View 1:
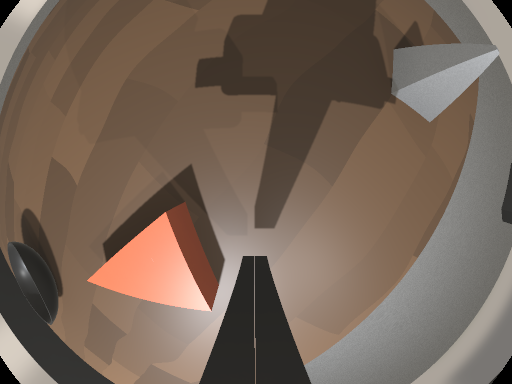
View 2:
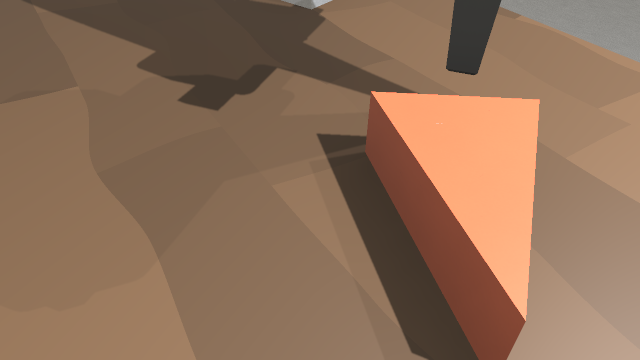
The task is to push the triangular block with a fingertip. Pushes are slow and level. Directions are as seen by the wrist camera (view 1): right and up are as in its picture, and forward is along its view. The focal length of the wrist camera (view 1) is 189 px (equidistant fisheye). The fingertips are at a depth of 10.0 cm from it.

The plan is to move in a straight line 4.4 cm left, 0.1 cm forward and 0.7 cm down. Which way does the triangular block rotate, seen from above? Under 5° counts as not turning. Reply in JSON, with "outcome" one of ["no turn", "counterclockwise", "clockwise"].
{"outcome": "no turn"}

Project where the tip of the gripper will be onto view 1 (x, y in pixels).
[181, 271]

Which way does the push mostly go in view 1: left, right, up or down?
left

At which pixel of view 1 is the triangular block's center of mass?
[153, 264]

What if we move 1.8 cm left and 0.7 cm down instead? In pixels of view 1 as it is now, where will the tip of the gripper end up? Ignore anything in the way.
[224, 276]
